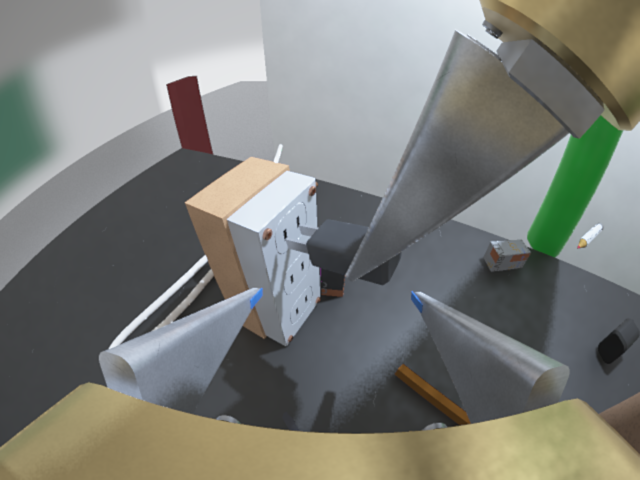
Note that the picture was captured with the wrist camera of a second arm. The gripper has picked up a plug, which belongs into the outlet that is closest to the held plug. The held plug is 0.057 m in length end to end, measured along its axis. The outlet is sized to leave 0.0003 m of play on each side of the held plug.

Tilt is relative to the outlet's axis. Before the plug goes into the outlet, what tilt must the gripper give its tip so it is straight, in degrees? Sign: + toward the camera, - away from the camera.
+8°
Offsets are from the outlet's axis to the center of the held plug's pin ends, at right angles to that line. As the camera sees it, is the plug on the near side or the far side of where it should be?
the near side
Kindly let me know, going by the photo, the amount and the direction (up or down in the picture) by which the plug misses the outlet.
Down, 3.5 mm
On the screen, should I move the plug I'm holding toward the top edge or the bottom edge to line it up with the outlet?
top
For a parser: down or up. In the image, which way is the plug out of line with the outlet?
down
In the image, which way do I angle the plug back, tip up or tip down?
Tip up
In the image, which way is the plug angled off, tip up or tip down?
Tip down
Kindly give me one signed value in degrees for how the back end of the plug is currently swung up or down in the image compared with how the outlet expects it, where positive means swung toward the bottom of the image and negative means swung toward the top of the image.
-6°
